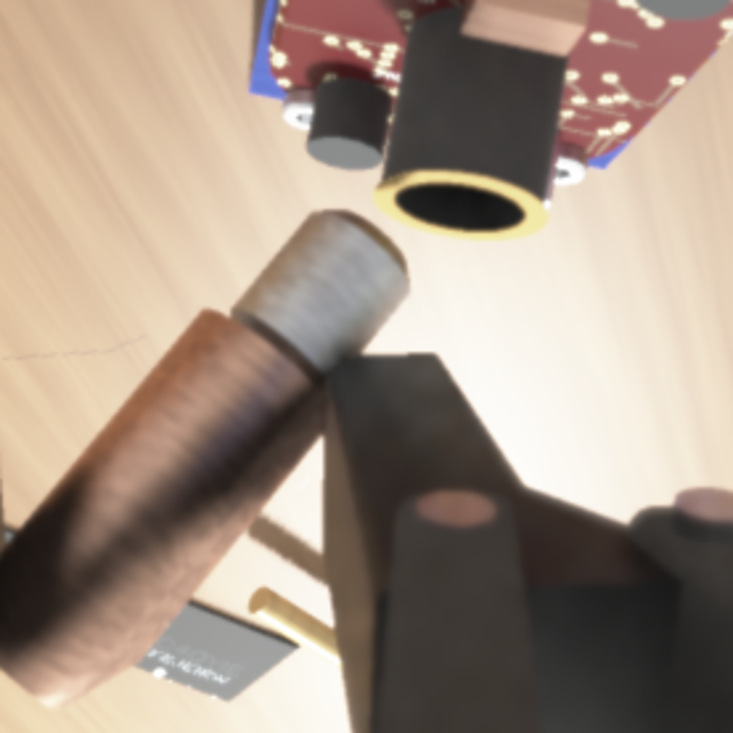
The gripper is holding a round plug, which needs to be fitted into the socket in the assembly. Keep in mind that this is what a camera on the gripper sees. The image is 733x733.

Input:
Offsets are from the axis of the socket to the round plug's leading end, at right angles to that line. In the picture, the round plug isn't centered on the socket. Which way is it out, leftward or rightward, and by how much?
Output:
Leftward, 6.9 mm
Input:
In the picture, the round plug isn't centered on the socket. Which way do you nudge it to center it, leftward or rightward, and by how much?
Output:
Rightward, 6.9 mm
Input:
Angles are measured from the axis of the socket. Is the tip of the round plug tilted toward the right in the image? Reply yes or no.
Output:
yes
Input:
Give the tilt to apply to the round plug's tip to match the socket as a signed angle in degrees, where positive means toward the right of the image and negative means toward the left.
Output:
-28°
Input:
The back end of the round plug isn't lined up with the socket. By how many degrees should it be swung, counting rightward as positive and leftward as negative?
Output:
+28°
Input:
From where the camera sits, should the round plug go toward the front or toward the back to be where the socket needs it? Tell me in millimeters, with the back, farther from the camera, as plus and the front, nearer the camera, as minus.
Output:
+2.1 mm
